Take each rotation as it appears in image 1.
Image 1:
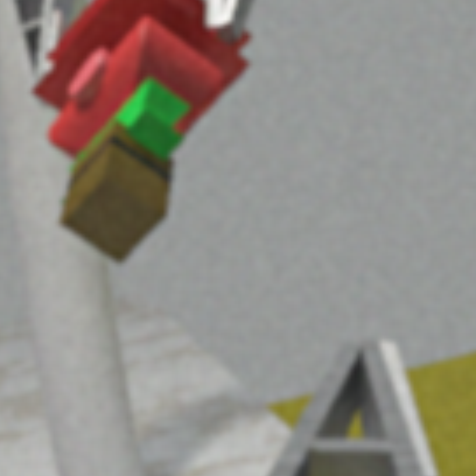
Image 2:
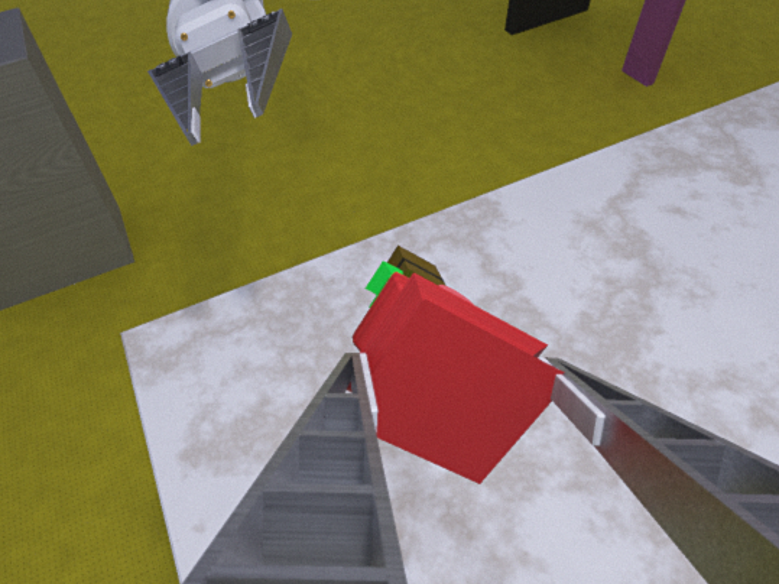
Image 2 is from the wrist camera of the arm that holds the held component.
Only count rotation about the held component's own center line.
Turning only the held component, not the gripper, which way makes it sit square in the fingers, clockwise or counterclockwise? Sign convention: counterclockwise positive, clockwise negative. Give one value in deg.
-28
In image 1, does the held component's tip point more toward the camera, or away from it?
toward
